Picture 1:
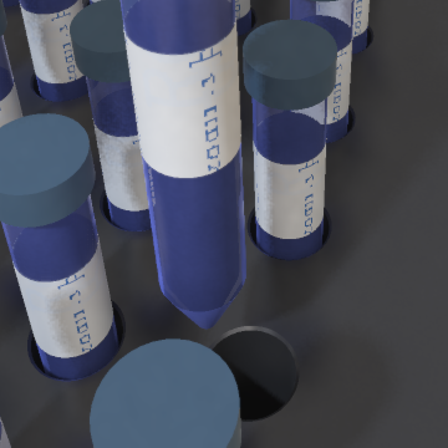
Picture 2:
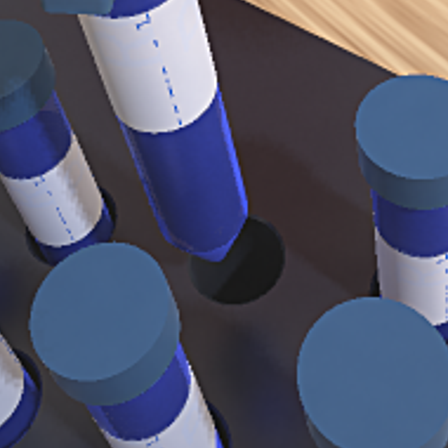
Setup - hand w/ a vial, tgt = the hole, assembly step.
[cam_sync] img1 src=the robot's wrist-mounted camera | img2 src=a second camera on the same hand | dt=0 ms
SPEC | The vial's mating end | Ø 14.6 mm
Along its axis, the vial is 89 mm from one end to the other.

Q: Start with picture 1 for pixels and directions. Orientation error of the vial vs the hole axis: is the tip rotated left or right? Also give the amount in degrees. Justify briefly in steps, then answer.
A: Tip at (207, 319)
50 mm back along its center line: (188, 110)
If it were straight, that would be at (188, 110)
The difference has a component of 0.0 px left
At about 7.08 px/mm, that's 0.0 / 7.08 = 0.0 mm
Its top leans asin(0.0 / 50) = 0° that way
Final answer: 0°

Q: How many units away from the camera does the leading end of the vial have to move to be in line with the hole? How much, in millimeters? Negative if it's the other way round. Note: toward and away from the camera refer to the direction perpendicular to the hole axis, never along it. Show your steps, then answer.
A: Picture 1: tip at (207, 319), hole at (249, 371)
Picture 2: tip at (215, 252), hole at (236, 257)
Let g be the gap along the axis, d the offset away from picture 1's camera, and s the offset to the right in picture 1
s ≈ -7.0 mm
In picture 1 it looks 8.8 mm out along the axis: 0.51 g + 0.86 d + 0.03 s = 8.8
In picture 2 it looks -3.1 mm across the axis (right is positive): -0.98 d + 0.21 s = -3.1
Solving: g = 14.9 mm, d = 1.7 mm
Final answer: -1.7

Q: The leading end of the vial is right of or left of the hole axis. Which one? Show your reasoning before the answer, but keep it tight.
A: Tip at (207, 319), hole at (249, 371)
Gap along the axis ≈ 15.0 mm
Pushed straight in, it lands at (211, 367)
Its miss has a component of 37.9 px left
Scale that way ≈ 5.42 px/mm
Offset = 37.9 / 5.42 = 7.0 mm
Final answer: left
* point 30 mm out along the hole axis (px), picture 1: (245, 269)
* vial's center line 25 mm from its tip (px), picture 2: (189, 167)
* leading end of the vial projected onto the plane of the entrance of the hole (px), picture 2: (228, 294)
